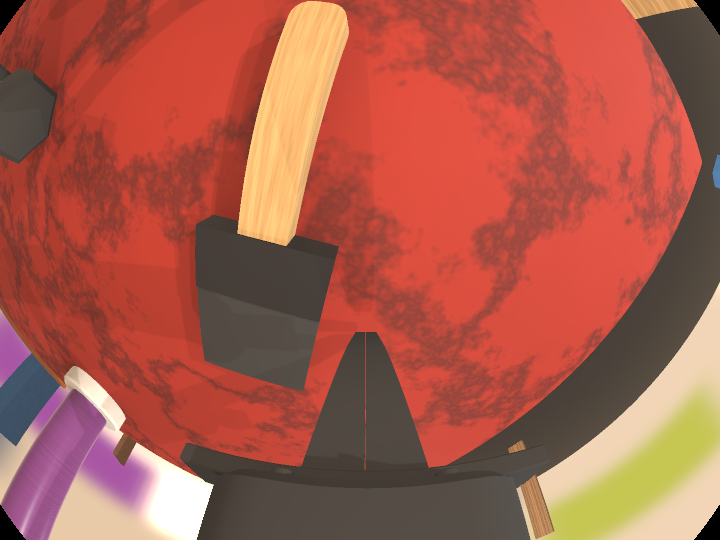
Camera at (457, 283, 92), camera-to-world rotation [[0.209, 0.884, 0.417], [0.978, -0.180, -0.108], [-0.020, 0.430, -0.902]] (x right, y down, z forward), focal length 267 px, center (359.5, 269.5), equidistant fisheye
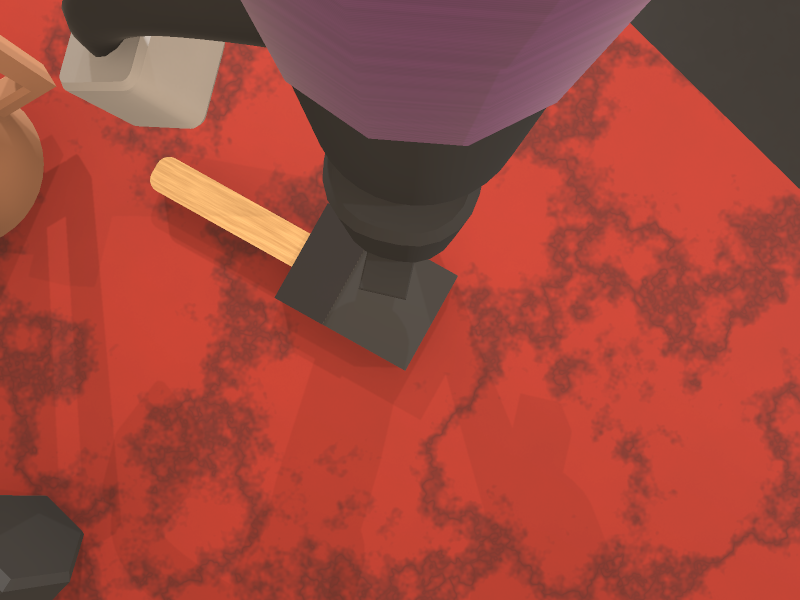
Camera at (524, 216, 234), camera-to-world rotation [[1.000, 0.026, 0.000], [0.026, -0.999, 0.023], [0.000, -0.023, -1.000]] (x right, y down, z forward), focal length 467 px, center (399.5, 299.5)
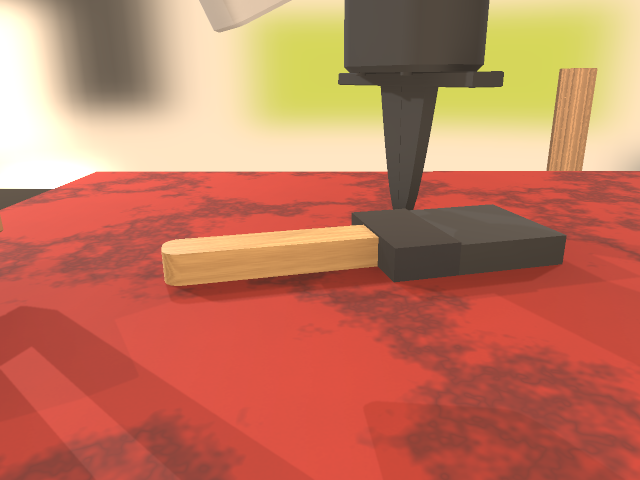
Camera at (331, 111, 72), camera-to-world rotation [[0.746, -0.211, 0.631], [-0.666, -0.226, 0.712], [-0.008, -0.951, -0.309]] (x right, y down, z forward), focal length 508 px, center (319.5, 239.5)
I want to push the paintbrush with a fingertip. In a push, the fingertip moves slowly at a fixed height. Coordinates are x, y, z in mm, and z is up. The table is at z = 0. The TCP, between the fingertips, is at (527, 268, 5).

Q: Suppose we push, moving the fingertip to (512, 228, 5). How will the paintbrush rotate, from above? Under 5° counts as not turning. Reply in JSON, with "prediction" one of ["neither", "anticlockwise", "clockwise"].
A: {"prediction": "clockwise"}

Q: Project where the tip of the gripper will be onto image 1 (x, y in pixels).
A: (266, 321)

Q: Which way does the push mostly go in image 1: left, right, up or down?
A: left

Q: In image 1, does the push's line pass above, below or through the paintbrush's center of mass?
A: Below it
